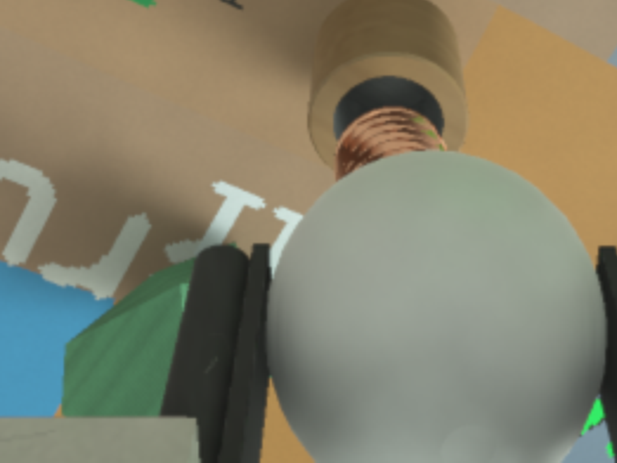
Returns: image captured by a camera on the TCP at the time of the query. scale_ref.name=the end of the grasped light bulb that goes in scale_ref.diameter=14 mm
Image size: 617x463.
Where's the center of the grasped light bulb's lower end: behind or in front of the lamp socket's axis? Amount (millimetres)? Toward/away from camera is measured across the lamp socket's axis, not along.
In front, 1 mm
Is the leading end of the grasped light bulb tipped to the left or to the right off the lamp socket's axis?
Left
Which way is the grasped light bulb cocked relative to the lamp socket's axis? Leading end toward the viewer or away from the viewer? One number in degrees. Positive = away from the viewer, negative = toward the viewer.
7
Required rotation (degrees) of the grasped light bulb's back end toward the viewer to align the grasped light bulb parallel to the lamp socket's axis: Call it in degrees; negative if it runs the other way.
-7
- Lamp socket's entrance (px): (388, 123)
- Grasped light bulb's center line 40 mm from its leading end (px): (450, 380)
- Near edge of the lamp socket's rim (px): (387, 75)
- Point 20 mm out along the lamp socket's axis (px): (390, 224)
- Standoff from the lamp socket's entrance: 9 mm
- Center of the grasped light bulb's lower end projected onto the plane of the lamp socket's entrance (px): (387, 115)
